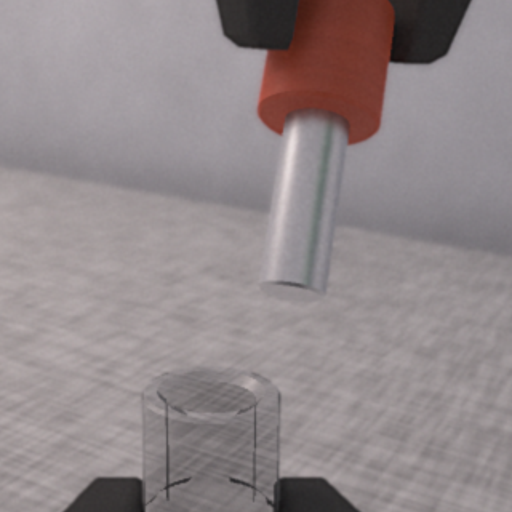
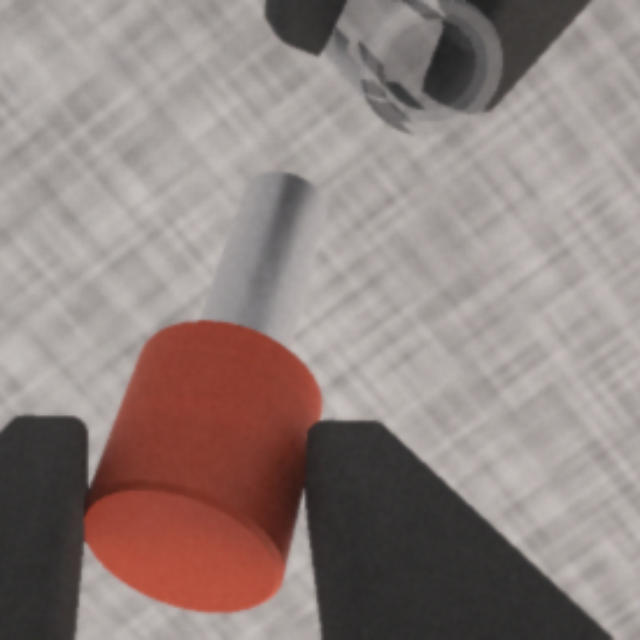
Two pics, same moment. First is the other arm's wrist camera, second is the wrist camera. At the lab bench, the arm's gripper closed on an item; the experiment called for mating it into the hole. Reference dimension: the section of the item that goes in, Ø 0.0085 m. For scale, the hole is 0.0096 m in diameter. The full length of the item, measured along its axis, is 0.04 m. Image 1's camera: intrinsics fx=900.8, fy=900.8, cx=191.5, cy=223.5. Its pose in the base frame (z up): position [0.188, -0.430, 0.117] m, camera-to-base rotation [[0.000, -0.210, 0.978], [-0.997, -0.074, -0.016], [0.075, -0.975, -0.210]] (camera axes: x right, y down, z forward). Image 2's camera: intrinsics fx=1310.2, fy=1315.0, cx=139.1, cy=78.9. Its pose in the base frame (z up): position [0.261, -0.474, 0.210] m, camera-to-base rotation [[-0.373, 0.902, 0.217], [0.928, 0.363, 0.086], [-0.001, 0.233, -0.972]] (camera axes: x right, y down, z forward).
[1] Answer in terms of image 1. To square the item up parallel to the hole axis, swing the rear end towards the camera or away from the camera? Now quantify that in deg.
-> Towards, 30°

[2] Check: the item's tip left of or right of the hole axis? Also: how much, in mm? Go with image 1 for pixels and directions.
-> Right, 9.0 mm

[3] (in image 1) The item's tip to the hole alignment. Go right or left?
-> Left

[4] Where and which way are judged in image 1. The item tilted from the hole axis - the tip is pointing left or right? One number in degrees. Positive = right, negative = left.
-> -8

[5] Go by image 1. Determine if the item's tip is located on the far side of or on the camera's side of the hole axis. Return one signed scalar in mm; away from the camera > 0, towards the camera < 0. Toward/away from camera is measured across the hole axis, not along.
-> 17.7

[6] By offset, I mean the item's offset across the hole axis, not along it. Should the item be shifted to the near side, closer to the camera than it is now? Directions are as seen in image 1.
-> Yes
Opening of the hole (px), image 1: (211, 390)
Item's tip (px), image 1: (291, 293)
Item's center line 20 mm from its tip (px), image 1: (313, 145)
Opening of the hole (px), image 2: (432, 67)
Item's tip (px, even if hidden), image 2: (285, 201)
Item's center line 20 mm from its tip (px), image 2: (238, 353)
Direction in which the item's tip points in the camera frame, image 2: [0.29, -0.60, 0.75]
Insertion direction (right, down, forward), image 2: [-0.07, -0.26, 0.96]
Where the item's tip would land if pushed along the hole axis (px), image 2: (275, 182)
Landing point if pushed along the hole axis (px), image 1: (290, 336)
